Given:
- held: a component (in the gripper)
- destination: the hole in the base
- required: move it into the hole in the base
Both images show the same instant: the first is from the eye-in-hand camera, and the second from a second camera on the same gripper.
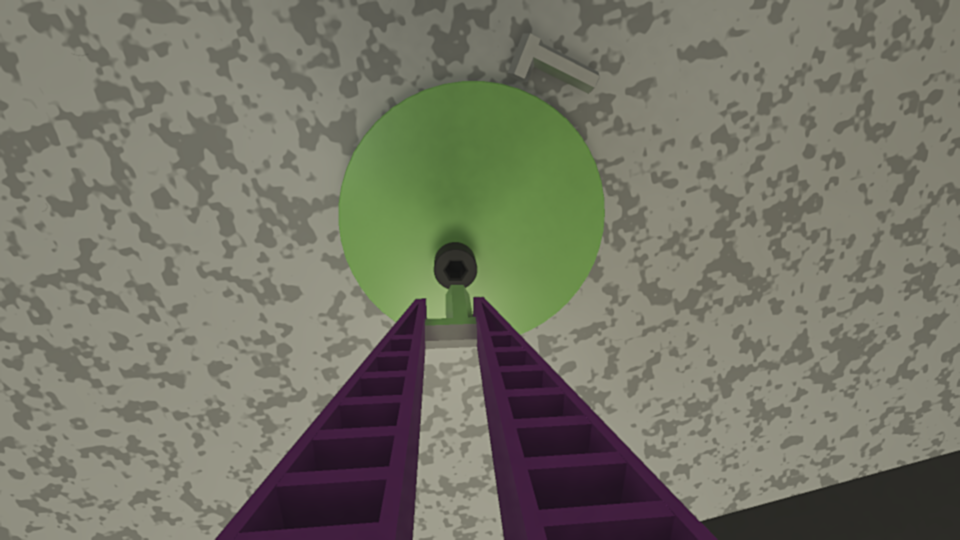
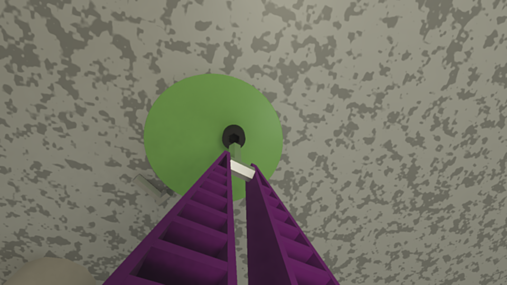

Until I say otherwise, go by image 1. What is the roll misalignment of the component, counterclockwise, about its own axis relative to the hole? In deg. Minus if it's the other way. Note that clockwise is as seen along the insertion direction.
3
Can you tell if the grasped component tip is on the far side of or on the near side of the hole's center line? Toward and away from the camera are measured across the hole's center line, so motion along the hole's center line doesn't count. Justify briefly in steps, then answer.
Image 1: tip at (457, 294), hole at (455, 270)
Image 2: tip at (234, 148), hole at (233, 139)
Let g be the gap along the axis, d the offset away from image 1's camera, and s the offset to the right in image 1
s ≈ -0.3 mm
In image 1 it looks 9.1 mm out along the axis: 0.33 g + 0.94 d = 9.1
In image 2 it looks 6.3 mm out along the axis: 0.31 g - 0.87 d - 0.38 s = 6.3
Solving: g = 23.7 mm, d = 1.3 mm
Answer: far side
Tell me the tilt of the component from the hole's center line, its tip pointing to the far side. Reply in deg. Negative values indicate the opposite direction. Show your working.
If it were straight, the component would be seen about 23° from end-on
It's seen about 23° from end-on
Its rear end leans 23 - 23 = 0°
Answer: 0
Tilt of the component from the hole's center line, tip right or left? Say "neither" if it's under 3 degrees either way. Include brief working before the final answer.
Tip at (457, 294)
30 mm back along its center line: (460, 331)
If it were straight, that would be at (460, 331)
The difference has a component of 0.3 px right
At about 3.22 px/mm, that's 0.3 / 3.22 = 0.1 mm
Its rear end leans asin(0.1 / 30) = 0° that way
Answer: neither
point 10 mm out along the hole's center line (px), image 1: (456, 278)
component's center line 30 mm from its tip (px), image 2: (235, 166)
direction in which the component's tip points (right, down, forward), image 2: [-0.09, -0.33, 0.94]
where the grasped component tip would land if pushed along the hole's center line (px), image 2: (234, 138)
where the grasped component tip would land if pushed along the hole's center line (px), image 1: (455, 273)
